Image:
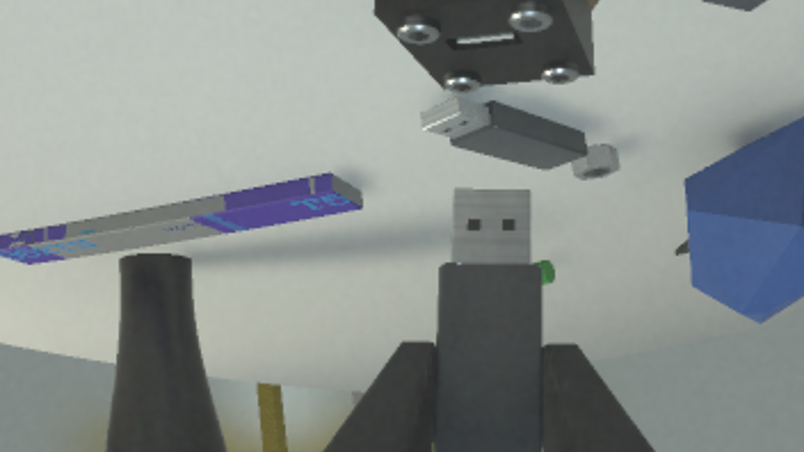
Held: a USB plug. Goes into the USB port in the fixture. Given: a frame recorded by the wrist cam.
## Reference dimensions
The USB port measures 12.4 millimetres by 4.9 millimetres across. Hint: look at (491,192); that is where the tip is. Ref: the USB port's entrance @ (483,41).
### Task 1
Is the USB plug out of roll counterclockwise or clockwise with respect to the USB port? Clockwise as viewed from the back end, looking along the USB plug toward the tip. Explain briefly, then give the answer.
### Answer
Across its tip, its midline runs from (453,191) to (530,193)
Matched to the USB port, that would run from (455,194) to (529,190)
So it's rolled about 16° clockwise
=> clockwise
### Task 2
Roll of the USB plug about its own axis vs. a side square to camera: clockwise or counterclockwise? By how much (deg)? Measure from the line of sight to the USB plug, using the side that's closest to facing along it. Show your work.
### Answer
Across its tip, its midline runs from (453,191) to (530,193)
Square to the camera, that would run from (453,192) to (530,193)
So it's rolled about 0°
=> 0°
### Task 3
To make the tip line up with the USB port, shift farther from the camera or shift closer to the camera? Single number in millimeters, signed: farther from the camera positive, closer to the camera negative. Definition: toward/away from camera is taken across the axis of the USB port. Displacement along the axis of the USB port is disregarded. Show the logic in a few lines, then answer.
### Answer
Tip at (491,192), USB port at (483,41)
Gap along the axis ≈ 25.4 mm
Pushed straight in, it lands at (492,44)
Its miss has a component of 2.4 px farther from the camera
Scale that way ≈ 2.43 px/mm
Offset = 2.4 / 2.43 = 1.0 mm
=> -1.0
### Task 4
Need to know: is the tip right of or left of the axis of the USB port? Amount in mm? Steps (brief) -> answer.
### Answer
Tip at (491,192), USB port at (483,41)
Gap along the axis ≈ 25.4 mm
Pushed straight in, it lands at (492,44)
Its miss has a component of 8.3 px right
Scale that way ≈ 6.01 px/mm
Offset = 8.3 / 6.01 = 1.4 mm
=> right, 1.4 mm
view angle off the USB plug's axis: 75°
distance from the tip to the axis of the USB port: 1.7 mm
